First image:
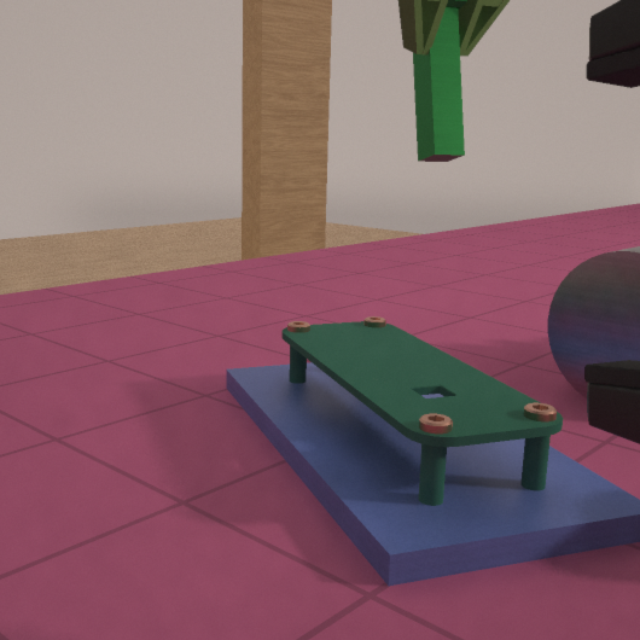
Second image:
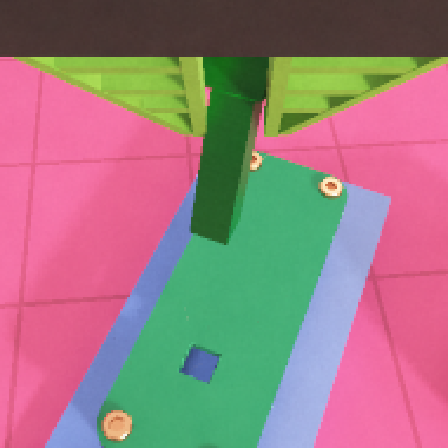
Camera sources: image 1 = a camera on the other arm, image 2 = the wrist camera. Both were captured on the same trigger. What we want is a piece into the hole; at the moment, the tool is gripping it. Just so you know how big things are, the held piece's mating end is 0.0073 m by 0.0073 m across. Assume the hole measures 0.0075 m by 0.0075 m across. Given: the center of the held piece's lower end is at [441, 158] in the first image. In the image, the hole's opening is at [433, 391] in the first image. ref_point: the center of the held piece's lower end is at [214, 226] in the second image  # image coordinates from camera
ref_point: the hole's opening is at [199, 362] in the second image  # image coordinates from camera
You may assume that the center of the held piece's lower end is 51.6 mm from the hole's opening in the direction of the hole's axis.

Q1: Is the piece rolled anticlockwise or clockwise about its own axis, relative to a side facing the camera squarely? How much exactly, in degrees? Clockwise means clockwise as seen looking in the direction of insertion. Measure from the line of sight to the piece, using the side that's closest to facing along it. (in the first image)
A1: 31 degrees anticlockwise

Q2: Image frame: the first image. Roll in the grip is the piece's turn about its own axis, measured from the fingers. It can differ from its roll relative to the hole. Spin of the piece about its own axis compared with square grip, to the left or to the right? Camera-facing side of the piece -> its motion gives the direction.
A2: Left

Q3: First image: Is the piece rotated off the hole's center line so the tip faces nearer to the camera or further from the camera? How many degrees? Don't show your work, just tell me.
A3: 12 degrees nearer

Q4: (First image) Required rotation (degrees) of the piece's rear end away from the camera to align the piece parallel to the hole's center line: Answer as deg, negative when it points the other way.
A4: -12

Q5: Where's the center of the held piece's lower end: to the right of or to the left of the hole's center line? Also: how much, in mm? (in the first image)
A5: 1.5 mm left

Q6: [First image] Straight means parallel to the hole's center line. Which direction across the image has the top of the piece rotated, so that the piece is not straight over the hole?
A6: Left

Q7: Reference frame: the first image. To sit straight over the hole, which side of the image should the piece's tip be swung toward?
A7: Left

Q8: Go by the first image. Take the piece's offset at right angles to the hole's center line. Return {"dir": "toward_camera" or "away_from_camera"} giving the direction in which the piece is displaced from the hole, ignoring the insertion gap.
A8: {"dir": "away_from_camera"}

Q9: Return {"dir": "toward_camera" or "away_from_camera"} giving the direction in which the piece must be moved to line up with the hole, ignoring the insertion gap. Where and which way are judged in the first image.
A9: {"dir": "toward_camera"}
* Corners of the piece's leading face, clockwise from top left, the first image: [417, 161], [434, 154], [464, 155], [446, 162]
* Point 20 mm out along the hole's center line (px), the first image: [438, 305]
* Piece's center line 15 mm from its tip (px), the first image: [437, 88]
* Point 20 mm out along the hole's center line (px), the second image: [200, 323]
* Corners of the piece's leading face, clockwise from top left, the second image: [203, 208], [239, 220], [226, 245], [189, 232]
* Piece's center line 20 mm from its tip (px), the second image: [230, 140]
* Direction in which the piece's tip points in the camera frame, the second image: [-0.15, 0.80, 0.58]
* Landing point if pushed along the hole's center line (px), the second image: [209, 348]
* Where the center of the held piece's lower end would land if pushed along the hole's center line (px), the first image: [427, 385]

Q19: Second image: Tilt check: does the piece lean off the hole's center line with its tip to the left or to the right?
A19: Left

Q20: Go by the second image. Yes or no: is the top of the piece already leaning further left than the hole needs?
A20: no
